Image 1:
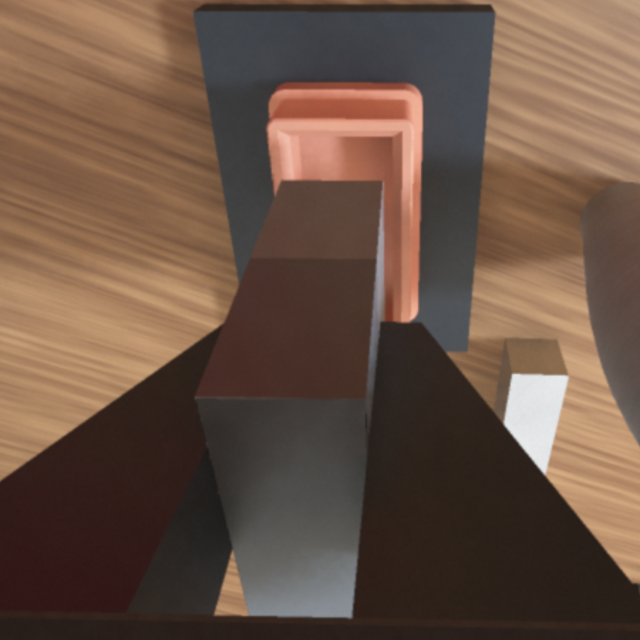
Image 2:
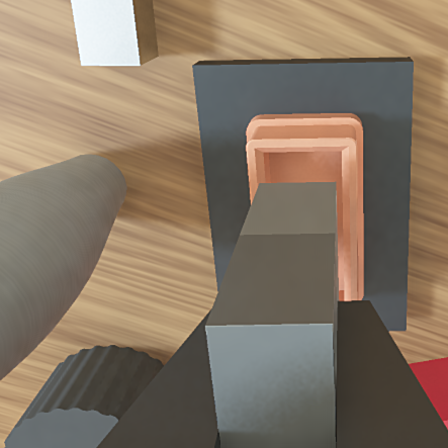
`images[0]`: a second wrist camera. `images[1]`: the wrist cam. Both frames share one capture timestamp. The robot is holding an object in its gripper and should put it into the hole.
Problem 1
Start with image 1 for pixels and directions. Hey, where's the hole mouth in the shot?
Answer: x=345, y=246
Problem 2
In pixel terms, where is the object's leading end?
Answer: x=338, y=288
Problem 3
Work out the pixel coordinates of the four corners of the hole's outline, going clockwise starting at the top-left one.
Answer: x=288, y=139, x=392, y=140, x=393, y=334, x=307, y=333
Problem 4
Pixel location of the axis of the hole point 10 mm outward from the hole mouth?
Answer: x=341, y=271
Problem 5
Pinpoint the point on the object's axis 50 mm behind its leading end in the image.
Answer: x=303, y=506
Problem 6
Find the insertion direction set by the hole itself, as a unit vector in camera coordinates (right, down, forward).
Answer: [0.02, -0.54, 0.84]
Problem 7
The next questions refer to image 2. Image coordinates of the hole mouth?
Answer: x=305, y=238
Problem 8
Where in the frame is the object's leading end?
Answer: x=302, y=269
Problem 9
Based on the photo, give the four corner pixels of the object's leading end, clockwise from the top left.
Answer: x=259, y=182, x=336, y=181, x=340, y=346, x=271, y=347
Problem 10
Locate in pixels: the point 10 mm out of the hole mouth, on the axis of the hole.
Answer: x=303, y=256
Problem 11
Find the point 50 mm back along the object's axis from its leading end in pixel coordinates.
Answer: x=281, y=431
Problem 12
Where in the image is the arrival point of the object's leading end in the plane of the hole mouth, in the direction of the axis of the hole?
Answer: x=305, y=238
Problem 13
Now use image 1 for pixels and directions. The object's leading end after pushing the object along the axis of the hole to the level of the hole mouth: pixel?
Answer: x=345, y=246
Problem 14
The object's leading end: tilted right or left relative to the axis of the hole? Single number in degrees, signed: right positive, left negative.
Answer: 0
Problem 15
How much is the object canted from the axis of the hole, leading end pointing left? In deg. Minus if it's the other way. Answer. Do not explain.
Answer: 0
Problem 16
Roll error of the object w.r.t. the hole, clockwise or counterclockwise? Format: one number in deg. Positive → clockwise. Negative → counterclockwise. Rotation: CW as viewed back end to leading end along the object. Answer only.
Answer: 0
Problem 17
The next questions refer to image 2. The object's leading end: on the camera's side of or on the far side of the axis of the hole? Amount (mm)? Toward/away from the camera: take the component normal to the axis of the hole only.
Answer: 0 mm
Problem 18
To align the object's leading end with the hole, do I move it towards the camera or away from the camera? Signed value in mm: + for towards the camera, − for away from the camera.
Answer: 0
